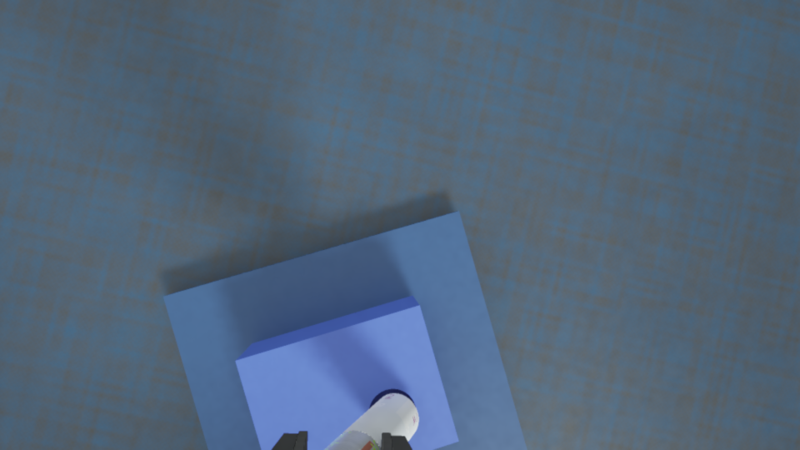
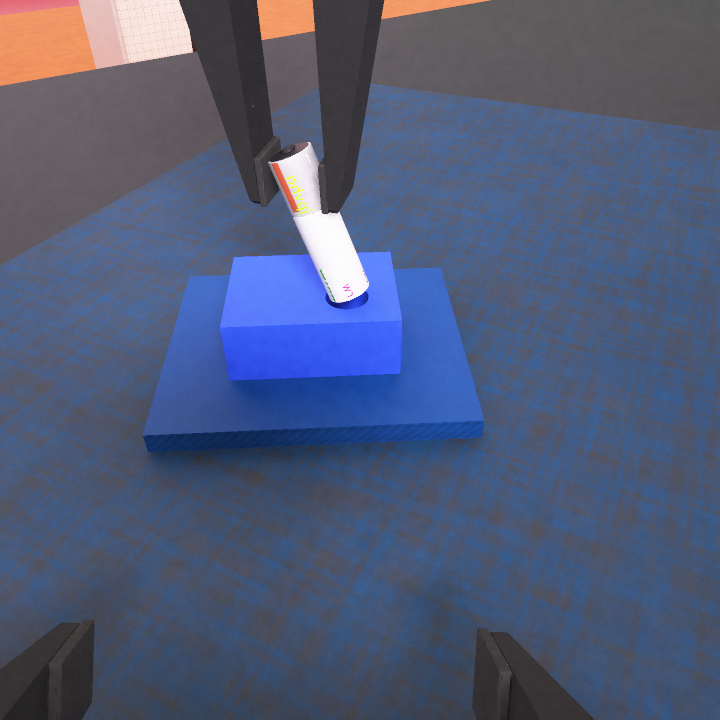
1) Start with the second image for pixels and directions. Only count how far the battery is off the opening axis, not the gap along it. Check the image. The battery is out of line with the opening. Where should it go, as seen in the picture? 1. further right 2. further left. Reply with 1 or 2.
2
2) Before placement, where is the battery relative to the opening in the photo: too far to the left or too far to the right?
It's too far to the right.
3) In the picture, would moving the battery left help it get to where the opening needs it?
Yes
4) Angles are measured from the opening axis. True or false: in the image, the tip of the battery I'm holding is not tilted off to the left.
True
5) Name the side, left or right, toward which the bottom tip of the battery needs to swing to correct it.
left
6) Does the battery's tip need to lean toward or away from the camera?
It needs to lean away from the camera.
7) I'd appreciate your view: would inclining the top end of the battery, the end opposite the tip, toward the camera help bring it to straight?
Yes
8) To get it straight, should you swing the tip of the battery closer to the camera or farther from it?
farther
